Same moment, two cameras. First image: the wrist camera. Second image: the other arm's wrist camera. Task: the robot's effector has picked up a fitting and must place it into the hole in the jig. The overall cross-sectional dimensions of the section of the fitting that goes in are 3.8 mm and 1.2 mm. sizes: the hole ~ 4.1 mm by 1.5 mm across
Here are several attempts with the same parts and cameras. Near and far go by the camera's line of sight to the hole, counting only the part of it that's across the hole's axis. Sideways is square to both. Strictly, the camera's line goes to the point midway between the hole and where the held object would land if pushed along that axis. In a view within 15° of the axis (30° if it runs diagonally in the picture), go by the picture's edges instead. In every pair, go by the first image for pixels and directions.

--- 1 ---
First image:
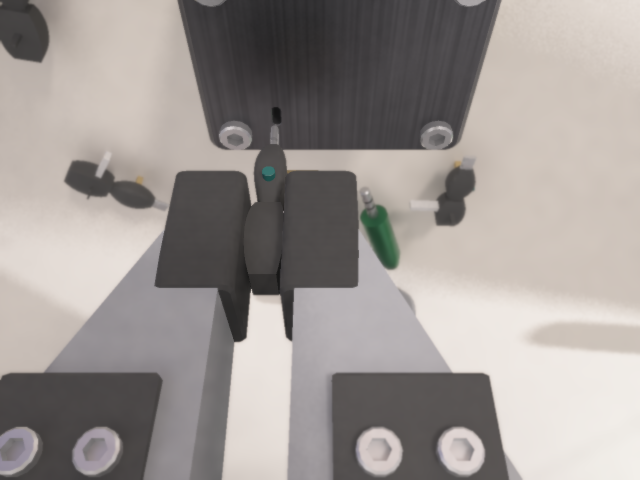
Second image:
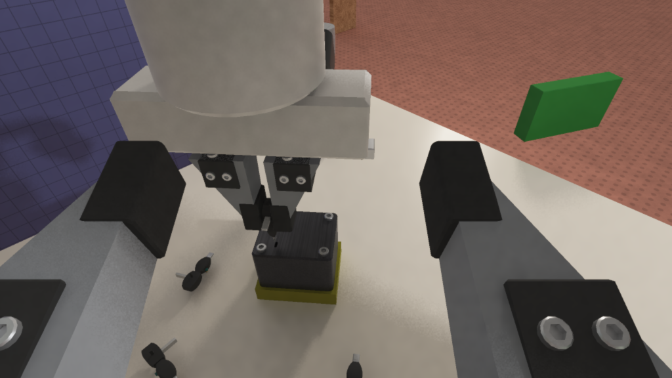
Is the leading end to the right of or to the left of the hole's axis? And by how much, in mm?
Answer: 0.0 mm

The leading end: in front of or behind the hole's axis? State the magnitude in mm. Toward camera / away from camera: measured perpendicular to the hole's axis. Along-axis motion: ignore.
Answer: 0.0 mm

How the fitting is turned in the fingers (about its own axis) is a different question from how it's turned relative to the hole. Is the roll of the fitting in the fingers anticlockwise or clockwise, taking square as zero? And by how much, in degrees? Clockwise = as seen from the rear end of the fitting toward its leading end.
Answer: 0 degrees

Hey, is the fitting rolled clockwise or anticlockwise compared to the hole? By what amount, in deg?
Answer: 0 degrees

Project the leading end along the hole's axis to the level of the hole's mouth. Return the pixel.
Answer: (276, 116)

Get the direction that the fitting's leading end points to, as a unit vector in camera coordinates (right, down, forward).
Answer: [0.00, -0.82, 0.58]

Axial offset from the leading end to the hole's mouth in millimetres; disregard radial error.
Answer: 4.3 mm

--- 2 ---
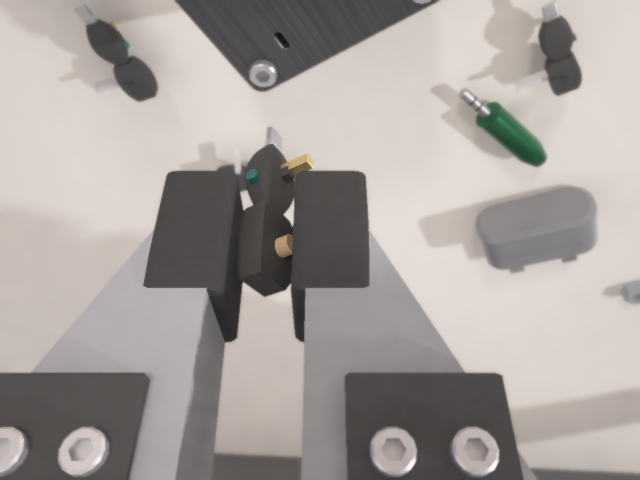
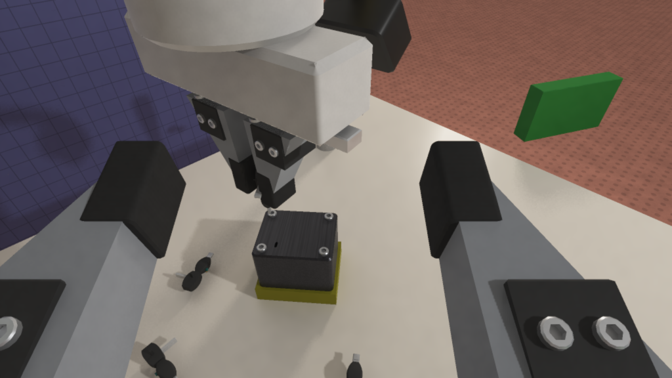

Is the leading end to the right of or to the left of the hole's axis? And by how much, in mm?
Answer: 0.0 mm

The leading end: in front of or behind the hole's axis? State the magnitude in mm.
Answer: 0.0 mm

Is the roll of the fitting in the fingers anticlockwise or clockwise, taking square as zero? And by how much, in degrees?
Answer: 32 degrees anticlockwise

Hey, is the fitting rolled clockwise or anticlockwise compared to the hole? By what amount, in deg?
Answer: 0 degrees

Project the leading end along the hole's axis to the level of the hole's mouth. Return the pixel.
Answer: (282, 40)

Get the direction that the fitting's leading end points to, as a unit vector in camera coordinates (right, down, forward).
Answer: [0.00, -0.81, 0.58]

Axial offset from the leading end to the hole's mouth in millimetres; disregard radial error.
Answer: 27.6 mm

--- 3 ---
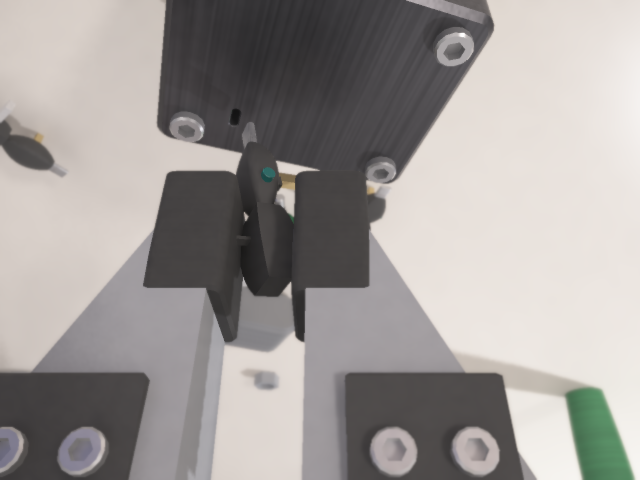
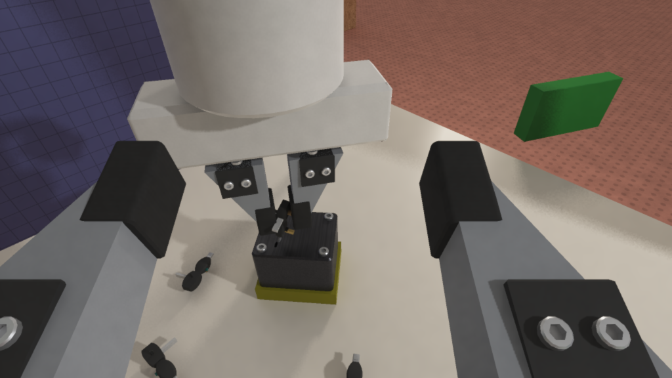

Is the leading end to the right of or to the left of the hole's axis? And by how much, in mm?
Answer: 2.5 mm right

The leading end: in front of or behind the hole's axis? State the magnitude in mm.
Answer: 0.8 mm in front

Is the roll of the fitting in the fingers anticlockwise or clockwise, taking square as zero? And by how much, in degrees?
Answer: 26 degrees clockwise

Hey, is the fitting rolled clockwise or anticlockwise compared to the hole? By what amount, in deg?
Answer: 9 degrees clockwise

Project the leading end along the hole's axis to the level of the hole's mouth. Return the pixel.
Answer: (249, 117)

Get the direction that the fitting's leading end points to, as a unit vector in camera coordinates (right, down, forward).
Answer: [-0.19, -0.84, 0.50]

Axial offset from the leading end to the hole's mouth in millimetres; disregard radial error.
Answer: 3.1 mm

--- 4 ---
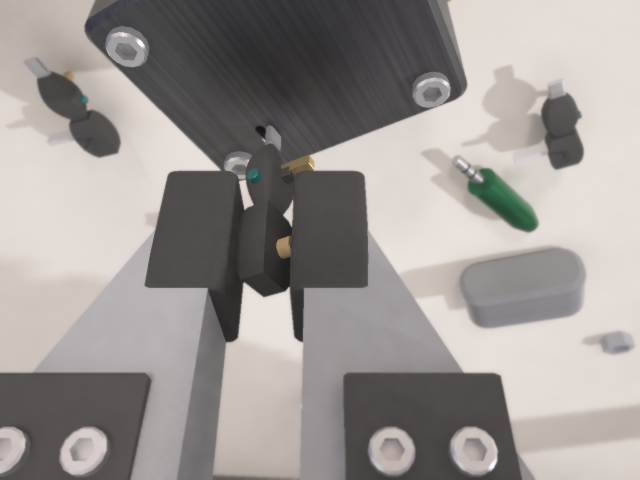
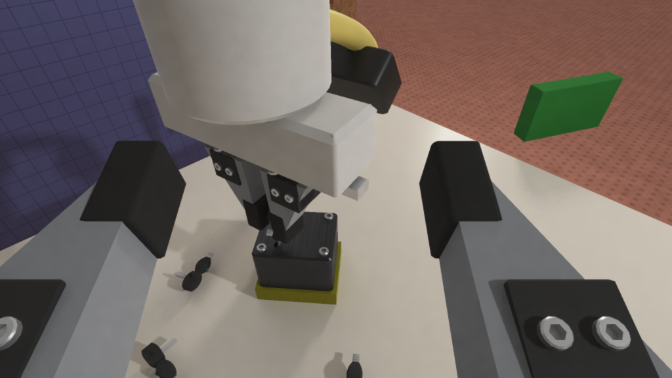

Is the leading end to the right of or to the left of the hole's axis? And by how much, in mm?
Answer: 1.7 mm right

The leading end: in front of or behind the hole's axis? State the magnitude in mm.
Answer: 1.3 mm in front

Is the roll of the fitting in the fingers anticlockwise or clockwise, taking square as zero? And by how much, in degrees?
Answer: 28 degrees anticlockwise

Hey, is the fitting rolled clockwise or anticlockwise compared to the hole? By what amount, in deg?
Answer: 0 degrees

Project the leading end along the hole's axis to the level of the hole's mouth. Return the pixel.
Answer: (274, 130)

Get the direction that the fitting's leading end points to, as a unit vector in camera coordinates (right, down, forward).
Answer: [0.00, -0.82, 0.57]

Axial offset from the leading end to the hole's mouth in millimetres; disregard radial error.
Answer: 0.6 mm

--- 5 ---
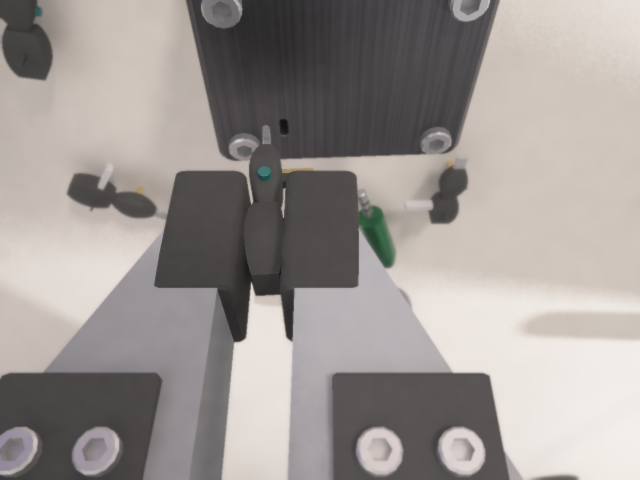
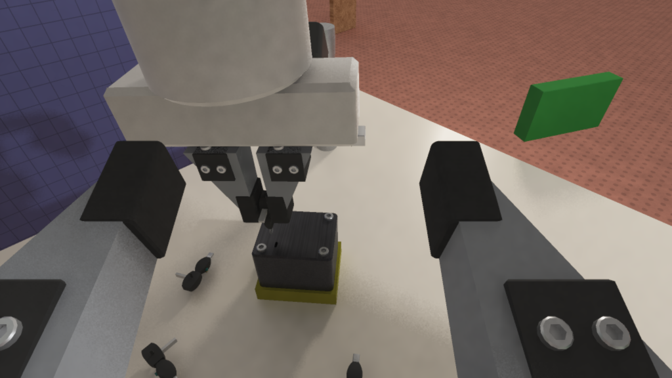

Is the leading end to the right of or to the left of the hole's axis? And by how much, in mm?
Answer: 3.1 mm left

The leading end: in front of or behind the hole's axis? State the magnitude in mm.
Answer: 4.2 mm in front

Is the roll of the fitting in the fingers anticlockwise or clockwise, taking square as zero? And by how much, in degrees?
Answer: 0 degrees

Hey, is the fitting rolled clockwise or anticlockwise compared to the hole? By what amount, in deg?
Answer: 0 degrees

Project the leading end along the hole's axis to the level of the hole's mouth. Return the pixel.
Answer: (267, 110)

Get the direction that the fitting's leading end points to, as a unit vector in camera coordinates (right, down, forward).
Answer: [-0.06, -0.82, 0.57]

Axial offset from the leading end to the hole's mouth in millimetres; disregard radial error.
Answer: 5.9 mm

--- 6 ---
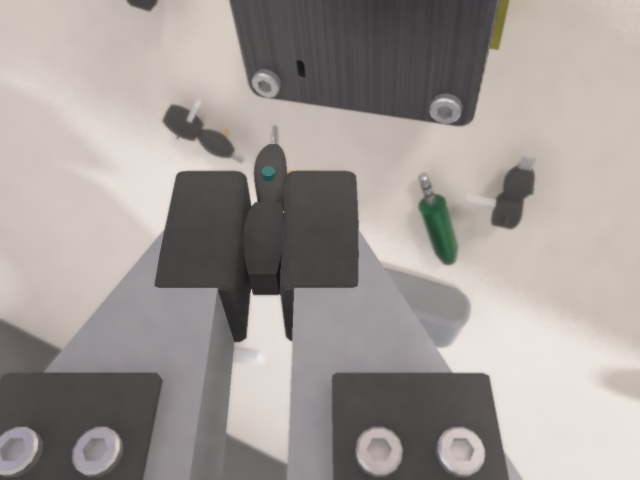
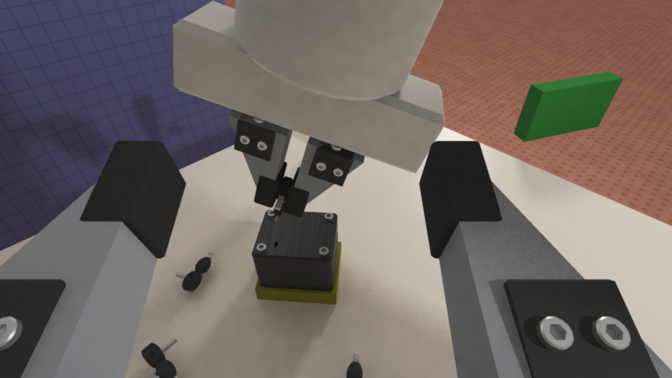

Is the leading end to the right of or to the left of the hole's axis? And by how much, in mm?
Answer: 1.4 mm right

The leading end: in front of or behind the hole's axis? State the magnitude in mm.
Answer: 2.6 mm in front

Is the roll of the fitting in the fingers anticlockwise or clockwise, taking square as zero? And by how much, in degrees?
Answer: 0 degrees

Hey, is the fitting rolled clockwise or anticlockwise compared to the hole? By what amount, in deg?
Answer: 5 degrees clockwise

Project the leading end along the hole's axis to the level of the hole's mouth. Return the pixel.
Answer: (311, 64)

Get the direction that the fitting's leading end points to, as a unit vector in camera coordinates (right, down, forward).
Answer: [0.00, -0.82, 0.58]

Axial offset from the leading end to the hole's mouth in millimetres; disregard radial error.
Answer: 20.3 mm
